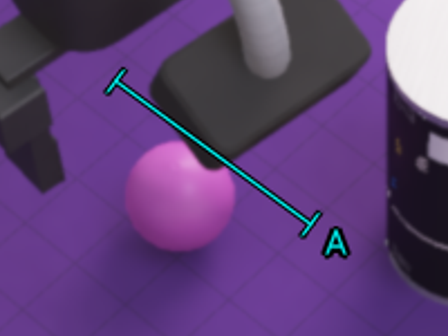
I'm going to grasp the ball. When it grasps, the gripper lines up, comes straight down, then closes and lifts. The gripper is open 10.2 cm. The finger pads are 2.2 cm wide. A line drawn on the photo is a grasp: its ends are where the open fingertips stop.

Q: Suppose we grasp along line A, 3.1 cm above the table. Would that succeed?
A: No
